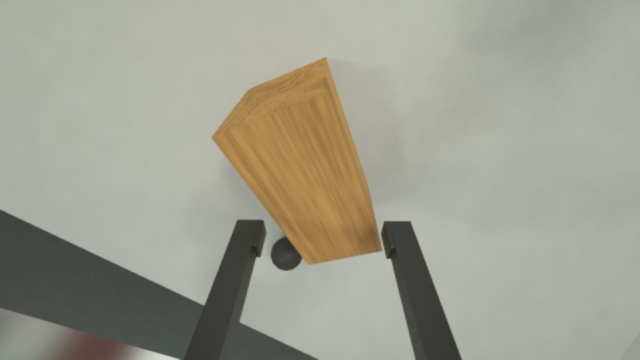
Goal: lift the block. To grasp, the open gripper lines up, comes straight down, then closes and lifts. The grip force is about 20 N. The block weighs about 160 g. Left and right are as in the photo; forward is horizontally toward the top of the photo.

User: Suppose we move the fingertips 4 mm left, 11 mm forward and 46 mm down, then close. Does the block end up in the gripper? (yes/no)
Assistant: yes
